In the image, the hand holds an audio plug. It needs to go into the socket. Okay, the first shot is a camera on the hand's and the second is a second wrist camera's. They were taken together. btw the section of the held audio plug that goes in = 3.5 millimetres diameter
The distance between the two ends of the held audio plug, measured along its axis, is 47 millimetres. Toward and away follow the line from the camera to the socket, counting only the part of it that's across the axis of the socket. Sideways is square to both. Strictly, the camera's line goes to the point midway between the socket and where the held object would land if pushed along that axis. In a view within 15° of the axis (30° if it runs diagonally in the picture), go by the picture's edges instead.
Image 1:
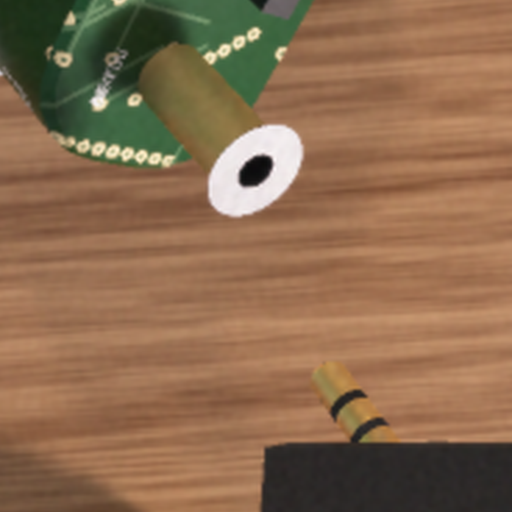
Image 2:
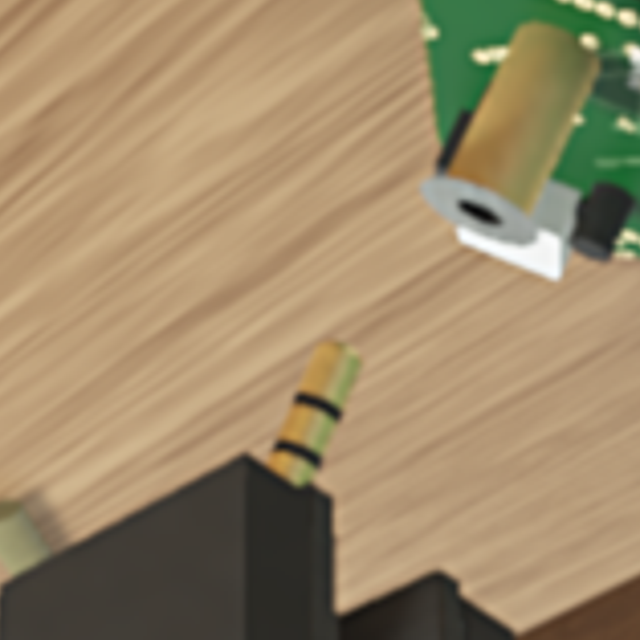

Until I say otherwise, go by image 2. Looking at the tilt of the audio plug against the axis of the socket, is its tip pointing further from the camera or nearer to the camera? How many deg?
Further, 2°
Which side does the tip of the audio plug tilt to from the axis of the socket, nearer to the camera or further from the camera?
Further
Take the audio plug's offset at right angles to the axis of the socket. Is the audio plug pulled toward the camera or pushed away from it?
pulled
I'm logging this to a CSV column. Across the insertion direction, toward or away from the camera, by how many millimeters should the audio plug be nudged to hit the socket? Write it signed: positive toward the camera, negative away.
-8.6
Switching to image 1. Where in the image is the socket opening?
(255, 170)
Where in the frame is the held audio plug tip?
(324, 372)
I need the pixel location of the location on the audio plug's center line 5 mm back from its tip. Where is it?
(352, 411)
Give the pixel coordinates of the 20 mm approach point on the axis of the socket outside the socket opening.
(382, 313)
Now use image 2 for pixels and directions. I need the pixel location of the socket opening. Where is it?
(480, 212)
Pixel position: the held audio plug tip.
(343, 348)
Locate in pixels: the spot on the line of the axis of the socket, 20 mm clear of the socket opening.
(365, 448)
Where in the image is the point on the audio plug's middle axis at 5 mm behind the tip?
(315, 414)
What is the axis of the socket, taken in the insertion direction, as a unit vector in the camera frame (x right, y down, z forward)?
[0.44, -0.88, 0.20]
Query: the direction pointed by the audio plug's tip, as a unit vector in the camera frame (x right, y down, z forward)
[0.39, -0.89, 0.24]
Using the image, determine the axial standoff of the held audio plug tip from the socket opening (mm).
16.4 mm
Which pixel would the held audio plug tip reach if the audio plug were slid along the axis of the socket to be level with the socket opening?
(443, 147)
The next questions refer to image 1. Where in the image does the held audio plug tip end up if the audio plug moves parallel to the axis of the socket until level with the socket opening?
(227, 256)
